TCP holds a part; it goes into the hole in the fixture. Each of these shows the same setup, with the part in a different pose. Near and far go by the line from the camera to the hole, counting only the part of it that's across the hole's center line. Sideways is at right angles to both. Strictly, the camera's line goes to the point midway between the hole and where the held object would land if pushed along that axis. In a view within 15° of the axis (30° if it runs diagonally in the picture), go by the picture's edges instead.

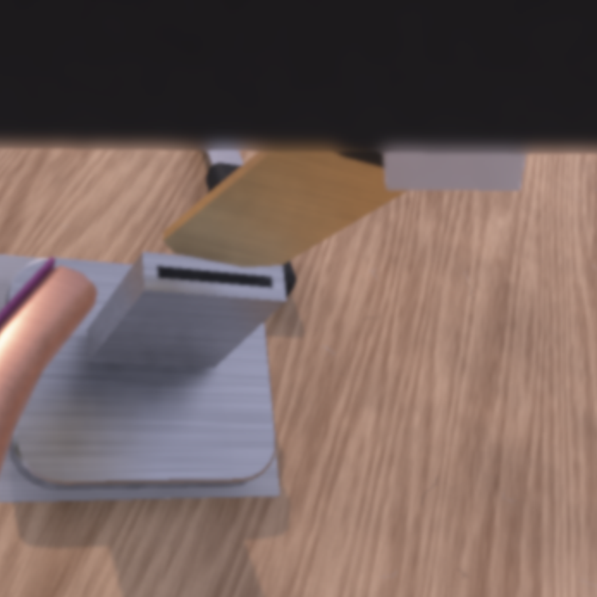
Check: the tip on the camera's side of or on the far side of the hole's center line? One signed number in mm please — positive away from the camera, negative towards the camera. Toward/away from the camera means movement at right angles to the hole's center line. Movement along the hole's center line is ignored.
-3

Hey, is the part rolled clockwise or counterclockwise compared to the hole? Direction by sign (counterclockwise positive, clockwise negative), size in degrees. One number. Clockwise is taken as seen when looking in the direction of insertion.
-6

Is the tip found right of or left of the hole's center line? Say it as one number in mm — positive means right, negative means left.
-3

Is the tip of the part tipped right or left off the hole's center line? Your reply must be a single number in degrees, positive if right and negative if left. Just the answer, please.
-6

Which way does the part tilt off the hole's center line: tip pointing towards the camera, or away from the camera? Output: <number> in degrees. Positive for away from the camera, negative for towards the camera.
7

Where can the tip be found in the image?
(210, 258)

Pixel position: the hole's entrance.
(216, 277)

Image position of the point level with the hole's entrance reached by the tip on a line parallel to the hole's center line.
(196, 274)

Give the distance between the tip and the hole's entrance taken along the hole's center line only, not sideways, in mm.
8

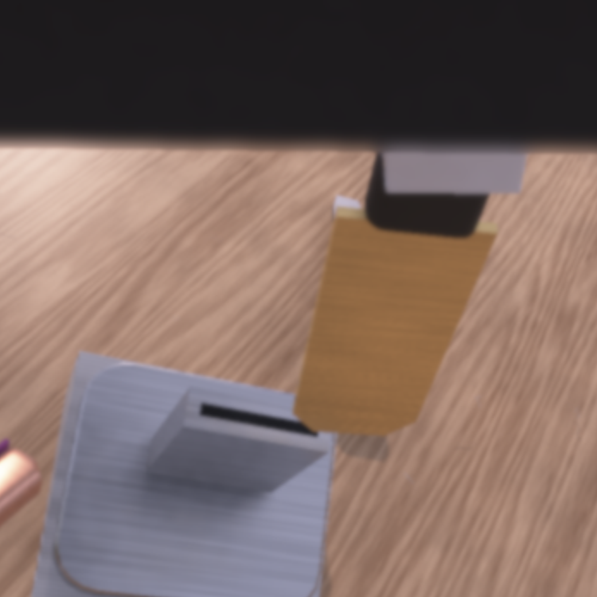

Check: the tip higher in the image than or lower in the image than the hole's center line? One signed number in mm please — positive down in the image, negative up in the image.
4

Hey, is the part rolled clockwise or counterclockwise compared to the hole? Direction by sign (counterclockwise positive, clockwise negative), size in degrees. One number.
3

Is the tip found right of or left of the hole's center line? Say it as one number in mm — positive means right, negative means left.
16

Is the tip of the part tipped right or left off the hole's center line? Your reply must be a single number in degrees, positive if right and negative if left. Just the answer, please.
11

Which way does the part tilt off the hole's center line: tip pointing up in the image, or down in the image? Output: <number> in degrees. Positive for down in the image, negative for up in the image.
12

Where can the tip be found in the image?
(349, 431)

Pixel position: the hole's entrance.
(260, 420)

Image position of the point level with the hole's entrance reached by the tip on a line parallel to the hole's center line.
(330, 445)

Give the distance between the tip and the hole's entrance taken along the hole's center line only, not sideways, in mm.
13

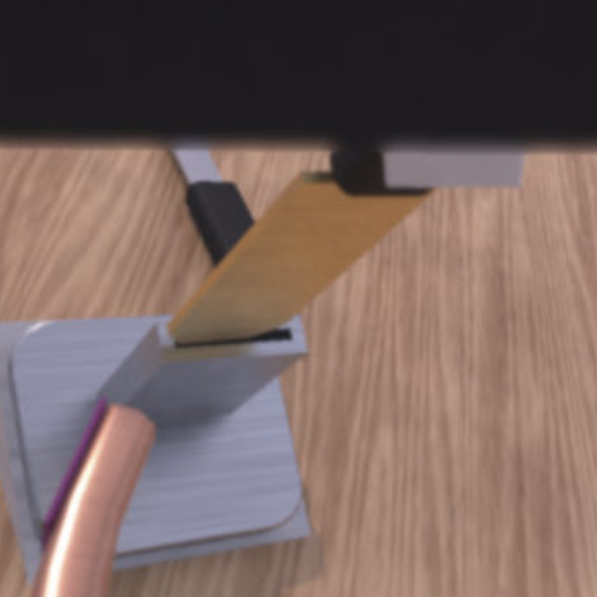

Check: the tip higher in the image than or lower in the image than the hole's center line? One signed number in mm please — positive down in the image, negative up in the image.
1

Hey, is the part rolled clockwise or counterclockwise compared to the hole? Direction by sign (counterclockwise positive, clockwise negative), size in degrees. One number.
2

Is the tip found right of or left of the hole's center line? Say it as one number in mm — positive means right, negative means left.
-4

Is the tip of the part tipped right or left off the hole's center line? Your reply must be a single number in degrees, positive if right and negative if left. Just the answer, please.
0

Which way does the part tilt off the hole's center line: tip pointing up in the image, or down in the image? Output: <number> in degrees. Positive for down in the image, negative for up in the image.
0

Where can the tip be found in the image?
(214, 338)

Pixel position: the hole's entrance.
(234, 337)

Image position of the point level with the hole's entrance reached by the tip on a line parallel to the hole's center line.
(213, 338)

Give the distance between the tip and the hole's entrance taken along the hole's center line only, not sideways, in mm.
0

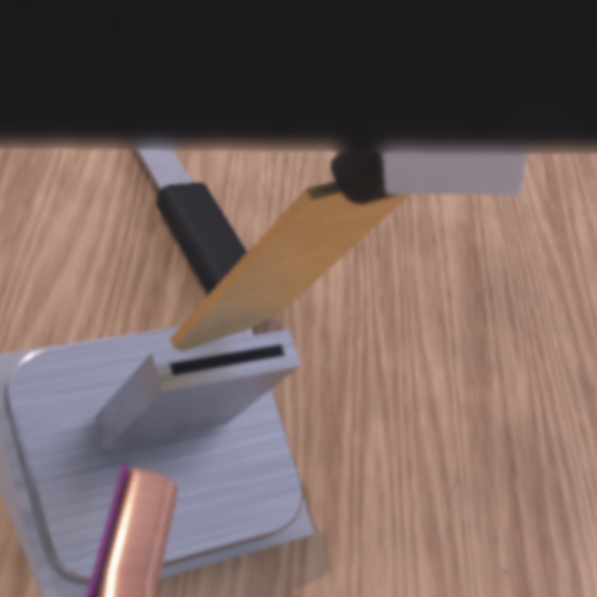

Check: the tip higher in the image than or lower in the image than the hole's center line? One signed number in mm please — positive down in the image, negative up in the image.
-1

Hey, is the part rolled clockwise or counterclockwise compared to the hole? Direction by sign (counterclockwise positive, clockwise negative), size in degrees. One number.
9

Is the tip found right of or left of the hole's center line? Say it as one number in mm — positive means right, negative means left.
-6

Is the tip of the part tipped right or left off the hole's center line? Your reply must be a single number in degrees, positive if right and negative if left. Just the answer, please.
0

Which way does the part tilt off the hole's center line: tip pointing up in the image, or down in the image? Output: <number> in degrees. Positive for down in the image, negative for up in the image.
0

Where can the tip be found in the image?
(214, 338)

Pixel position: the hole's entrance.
(228, 359)

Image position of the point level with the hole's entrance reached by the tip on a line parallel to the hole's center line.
(203, 349)

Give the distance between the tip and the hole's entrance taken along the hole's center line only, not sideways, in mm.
6

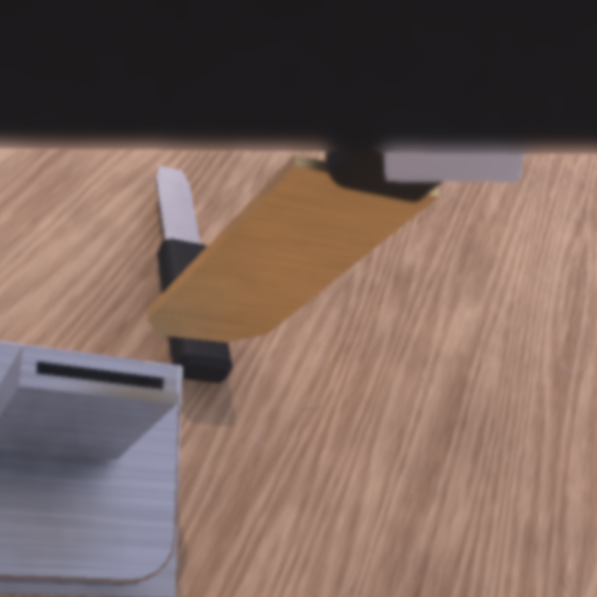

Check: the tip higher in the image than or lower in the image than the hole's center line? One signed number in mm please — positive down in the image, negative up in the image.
-6

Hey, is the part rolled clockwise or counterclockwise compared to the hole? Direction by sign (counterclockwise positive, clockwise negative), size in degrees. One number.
3

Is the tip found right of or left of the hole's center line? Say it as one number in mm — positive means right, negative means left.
13

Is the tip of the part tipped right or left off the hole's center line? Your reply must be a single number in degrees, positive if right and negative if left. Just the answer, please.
-2

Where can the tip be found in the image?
(194, 336)

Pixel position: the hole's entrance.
(101, 375)

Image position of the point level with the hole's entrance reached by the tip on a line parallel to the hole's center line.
(169, 362)

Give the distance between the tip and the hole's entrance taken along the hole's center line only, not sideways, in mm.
16

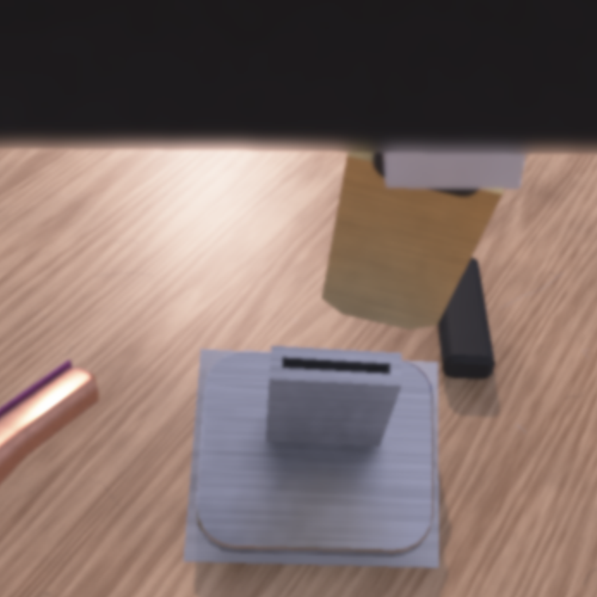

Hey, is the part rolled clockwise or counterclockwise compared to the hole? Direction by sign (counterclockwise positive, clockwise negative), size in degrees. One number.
-10

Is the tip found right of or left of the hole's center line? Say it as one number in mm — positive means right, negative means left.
6

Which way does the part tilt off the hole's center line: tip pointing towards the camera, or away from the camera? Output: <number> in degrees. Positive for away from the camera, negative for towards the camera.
6

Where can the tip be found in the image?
(376, 320)

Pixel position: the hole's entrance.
(336, 365)

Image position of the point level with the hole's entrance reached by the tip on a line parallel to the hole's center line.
(363, 368)

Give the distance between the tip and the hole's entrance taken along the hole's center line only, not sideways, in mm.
28

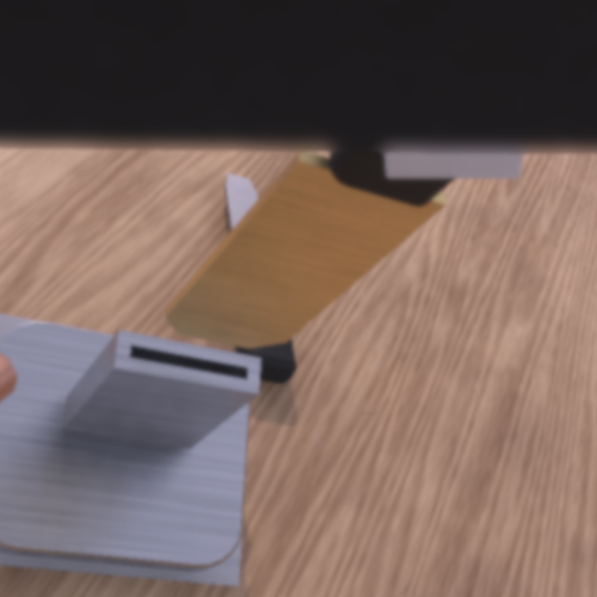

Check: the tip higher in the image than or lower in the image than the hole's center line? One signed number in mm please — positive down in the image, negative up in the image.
0

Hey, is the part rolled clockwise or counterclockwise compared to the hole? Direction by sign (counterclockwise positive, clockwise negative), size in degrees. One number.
0

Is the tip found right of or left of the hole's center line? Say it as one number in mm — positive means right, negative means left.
0

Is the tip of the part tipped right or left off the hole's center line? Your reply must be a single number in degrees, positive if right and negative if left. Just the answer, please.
0

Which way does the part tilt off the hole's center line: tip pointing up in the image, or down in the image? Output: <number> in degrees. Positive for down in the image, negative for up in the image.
0

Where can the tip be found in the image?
(214, 339)

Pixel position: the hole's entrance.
(190, 362)

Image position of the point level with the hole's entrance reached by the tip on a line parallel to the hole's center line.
(190, 362)

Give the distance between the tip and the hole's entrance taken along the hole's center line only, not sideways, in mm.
15

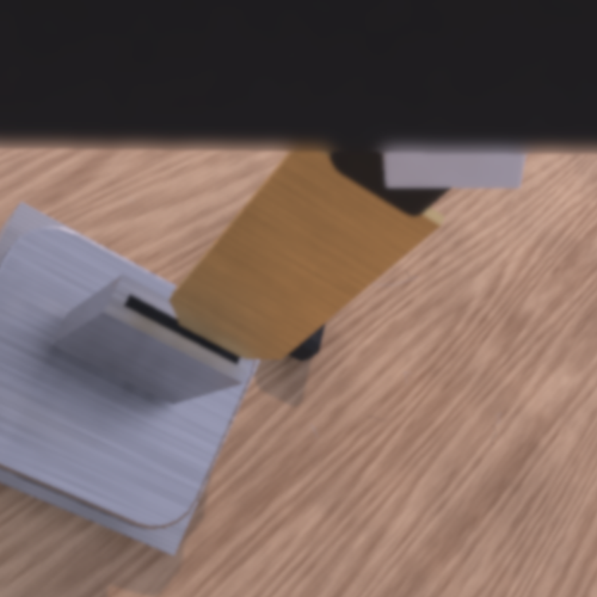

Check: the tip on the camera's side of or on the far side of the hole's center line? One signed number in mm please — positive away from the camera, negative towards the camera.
4

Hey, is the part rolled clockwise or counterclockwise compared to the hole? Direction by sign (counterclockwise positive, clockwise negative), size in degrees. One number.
-2

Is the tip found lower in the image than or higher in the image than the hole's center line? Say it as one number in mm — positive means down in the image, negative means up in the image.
4

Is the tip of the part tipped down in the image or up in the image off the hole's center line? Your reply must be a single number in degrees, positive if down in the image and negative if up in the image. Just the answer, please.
10

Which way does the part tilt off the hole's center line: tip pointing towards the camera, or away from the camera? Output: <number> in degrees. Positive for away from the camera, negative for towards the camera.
-5

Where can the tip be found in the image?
(213, 340)

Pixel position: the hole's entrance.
(184, 330)

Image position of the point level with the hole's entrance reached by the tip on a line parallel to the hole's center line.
(210, 341)

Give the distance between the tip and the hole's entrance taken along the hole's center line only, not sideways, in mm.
2
